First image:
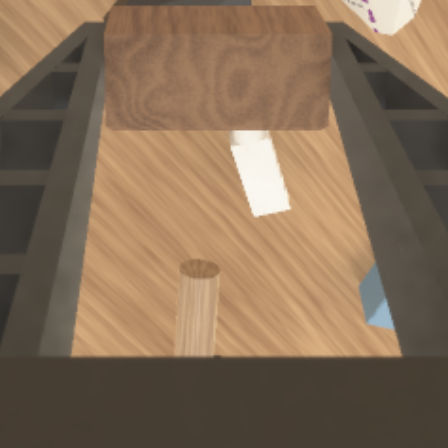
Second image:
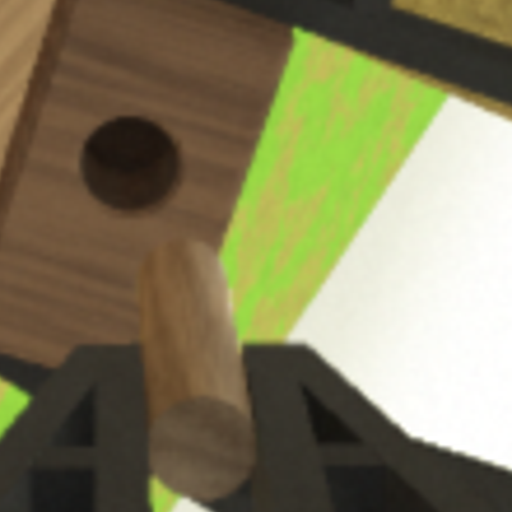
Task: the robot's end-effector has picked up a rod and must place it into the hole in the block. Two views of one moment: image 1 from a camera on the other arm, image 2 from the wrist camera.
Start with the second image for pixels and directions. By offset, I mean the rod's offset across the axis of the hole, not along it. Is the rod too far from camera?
Yes
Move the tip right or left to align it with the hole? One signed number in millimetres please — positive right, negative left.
-3.6
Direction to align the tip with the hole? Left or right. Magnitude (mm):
3.6 mm left
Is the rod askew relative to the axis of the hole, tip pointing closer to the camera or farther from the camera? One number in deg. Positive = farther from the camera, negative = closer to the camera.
3
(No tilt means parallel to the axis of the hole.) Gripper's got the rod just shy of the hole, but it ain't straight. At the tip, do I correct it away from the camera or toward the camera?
Toward
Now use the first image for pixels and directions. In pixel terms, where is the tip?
[199, 269]
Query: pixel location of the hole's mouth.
[198, 111]
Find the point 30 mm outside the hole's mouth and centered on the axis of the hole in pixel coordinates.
[197, 275]
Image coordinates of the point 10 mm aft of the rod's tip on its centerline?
[196, 321]
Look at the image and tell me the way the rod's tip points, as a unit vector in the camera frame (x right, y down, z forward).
[0.05, -0.96, -0.26]
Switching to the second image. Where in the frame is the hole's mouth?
[129, 165]
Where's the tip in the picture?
[182, 282]
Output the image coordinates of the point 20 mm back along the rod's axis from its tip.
[191, 360]
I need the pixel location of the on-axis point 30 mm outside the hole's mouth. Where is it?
[134, 277]
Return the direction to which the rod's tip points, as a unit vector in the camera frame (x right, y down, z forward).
[0.00, -0.31, 0.95]
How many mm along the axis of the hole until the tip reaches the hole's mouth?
26.7 mm
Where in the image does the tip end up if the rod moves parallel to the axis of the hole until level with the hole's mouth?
[172, 182]
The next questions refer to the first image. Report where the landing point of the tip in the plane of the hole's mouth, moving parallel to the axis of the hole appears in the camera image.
[200, 119]
